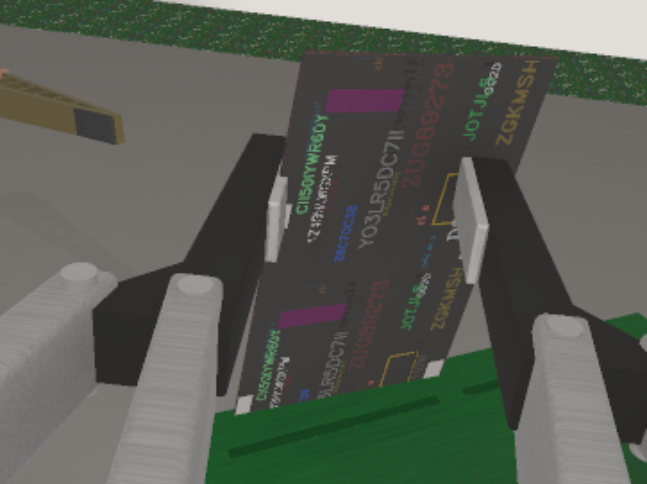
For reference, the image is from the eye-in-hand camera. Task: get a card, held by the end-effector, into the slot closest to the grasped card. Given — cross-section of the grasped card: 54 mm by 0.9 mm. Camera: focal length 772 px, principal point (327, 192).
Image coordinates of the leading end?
(343, 393)
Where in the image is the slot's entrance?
(340, 424)
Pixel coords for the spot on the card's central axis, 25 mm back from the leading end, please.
(366, 312)
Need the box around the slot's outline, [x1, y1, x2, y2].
[226, 394, 441, 458]
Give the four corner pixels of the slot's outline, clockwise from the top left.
(226, 449), (435, 394), (441, 402), (230, 458)
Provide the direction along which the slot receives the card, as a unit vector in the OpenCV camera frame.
[-0.09, 0.90, 0.43]
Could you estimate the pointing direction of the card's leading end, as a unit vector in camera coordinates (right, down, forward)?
[-0.19, 0.84, 0.51]
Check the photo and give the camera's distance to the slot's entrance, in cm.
19.4 cm
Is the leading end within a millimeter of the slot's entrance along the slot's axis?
no
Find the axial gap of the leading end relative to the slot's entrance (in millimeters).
9 mm
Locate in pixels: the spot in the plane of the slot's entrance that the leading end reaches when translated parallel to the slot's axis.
(339, 423)
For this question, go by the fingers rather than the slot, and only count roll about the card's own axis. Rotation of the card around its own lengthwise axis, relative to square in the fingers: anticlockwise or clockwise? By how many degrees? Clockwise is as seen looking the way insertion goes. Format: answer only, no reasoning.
anticlockwise, 28°
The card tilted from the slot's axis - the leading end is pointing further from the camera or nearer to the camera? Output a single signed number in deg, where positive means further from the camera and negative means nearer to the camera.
5
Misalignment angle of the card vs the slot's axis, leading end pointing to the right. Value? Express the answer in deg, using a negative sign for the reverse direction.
-7
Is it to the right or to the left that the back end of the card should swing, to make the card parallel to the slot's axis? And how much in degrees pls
left, 7°
